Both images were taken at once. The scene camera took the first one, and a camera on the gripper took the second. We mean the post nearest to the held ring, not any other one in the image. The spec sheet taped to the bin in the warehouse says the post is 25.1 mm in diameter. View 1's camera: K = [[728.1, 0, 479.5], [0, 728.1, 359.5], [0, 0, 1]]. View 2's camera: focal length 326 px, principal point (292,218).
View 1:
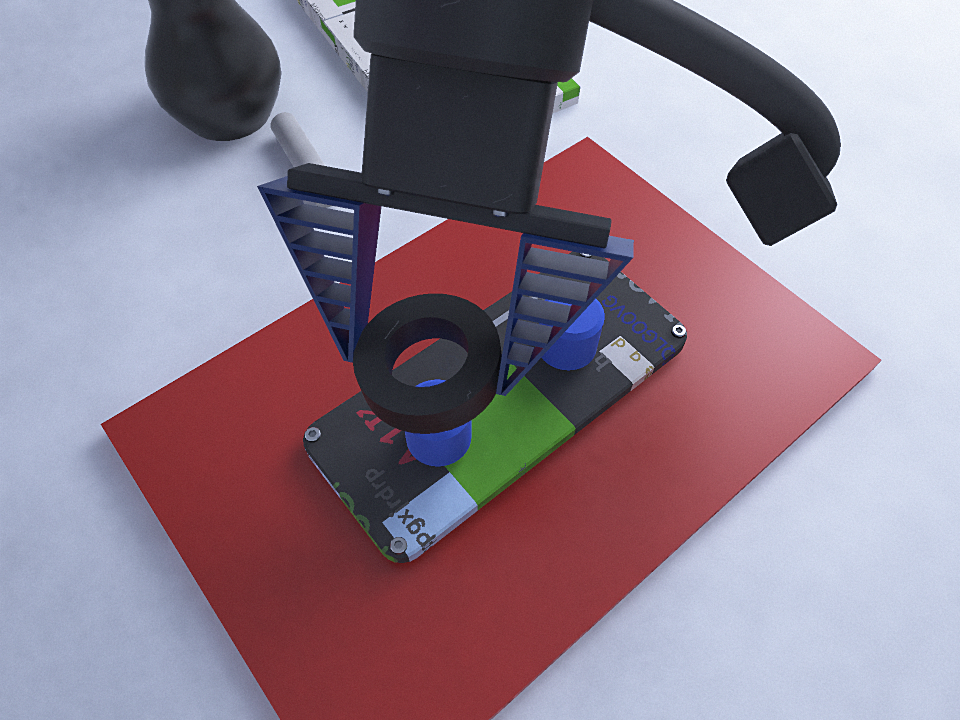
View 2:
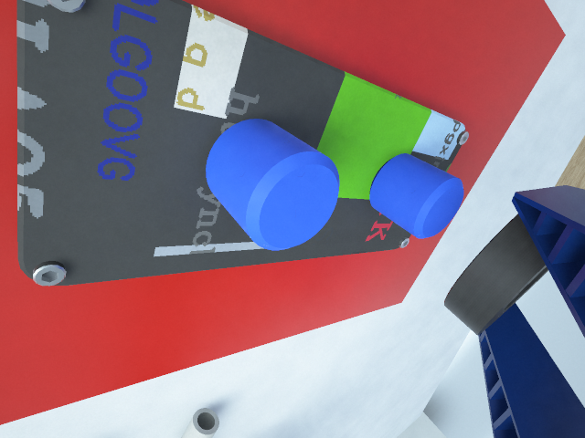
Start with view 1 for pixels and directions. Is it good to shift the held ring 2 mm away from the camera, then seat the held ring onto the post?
Not yet. That move goes the wrong way. Swing the held ring's rear end 6 degrees right and 3 degrees toward the camera, pivoting on its leading end. Shift the held ring 2 mm toward the camera. Then push it straight on.
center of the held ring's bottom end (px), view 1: (432,371)
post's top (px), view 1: (436,406)
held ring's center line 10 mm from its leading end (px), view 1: (427,354)
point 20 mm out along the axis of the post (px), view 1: (433,377)
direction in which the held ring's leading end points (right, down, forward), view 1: [0.10, 0.57, 0.82]
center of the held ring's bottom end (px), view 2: (499,251)
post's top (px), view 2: (443,212)
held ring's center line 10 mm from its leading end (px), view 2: (530,273)
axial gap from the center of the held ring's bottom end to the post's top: 21 mm
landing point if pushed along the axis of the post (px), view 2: (440,216)
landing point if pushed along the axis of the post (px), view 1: (434,402)
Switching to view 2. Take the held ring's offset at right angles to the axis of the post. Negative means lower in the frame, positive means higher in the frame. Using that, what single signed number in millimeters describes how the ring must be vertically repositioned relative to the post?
+2 mm
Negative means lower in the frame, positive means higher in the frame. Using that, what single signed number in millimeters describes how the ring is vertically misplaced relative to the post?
-2 mm
